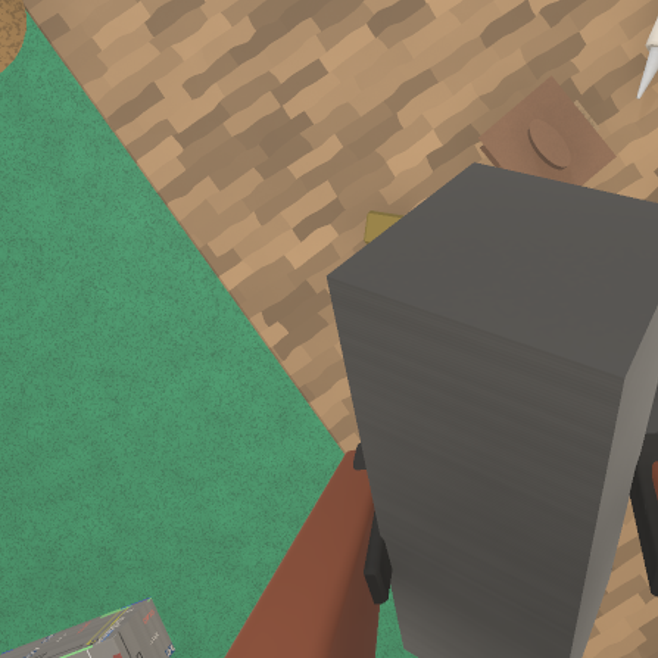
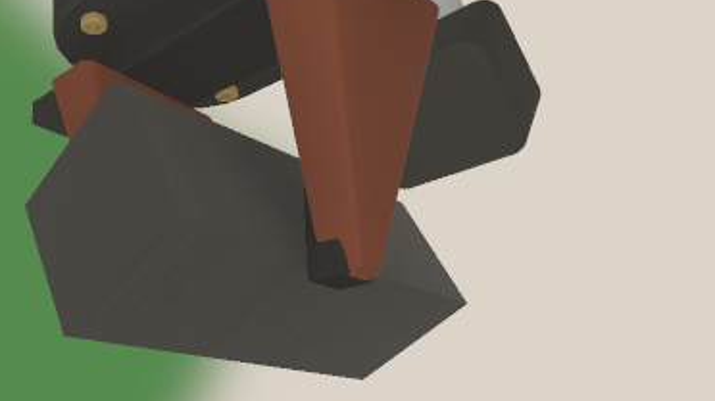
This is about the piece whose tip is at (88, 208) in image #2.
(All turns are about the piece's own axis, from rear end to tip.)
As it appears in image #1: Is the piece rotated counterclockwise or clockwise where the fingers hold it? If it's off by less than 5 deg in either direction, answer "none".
Clockwise
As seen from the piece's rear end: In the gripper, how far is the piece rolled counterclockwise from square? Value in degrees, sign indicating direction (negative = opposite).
-27
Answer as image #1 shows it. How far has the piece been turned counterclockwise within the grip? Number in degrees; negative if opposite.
-27
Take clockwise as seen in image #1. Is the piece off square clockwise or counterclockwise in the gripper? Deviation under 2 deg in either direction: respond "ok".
Clockwise
